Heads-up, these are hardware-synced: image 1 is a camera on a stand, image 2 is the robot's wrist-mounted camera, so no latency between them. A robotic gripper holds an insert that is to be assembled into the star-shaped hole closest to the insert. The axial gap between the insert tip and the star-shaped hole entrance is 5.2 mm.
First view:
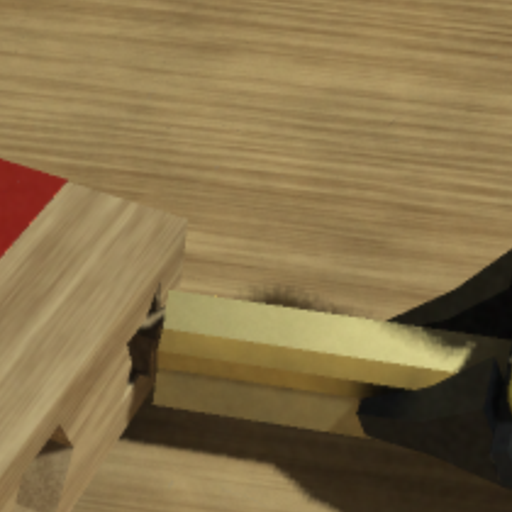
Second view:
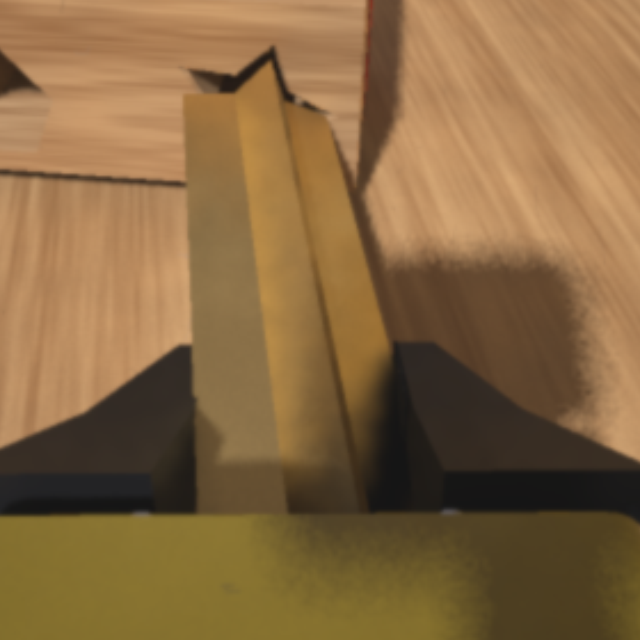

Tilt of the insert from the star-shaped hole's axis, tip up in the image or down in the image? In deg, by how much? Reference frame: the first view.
10.3° down
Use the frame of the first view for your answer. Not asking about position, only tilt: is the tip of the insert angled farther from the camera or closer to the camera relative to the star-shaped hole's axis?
closer
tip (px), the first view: (162, 345)
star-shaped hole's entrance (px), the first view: (147, 341)
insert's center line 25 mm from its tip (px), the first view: (238, 357)
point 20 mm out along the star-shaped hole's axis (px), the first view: (203, 361)
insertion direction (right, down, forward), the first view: [-0.90, -0.29, 0.32]
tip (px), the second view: (251, 124)
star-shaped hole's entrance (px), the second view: (254, 112)
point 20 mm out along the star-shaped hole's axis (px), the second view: (240, 164)
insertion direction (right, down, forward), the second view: [0.10, -0.75, 0.65]
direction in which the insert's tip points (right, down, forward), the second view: [-0.16, -0.74, 0.65]
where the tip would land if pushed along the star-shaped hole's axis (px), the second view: (255, 111)
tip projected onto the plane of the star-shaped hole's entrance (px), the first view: (147, 340)
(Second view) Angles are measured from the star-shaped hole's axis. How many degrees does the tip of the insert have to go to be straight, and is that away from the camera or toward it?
4.6°, toward the camera
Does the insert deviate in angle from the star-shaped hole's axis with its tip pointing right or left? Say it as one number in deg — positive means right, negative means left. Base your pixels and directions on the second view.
-14.3
